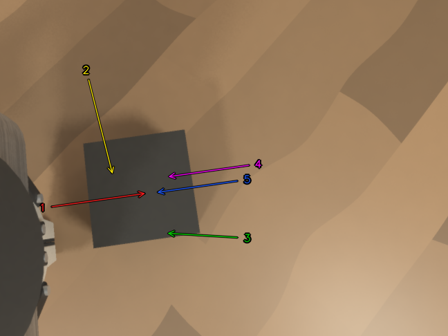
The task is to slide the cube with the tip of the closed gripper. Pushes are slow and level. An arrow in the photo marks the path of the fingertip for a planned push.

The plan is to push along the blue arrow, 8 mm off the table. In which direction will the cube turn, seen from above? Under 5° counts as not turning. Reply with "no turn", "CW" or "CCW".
no turn
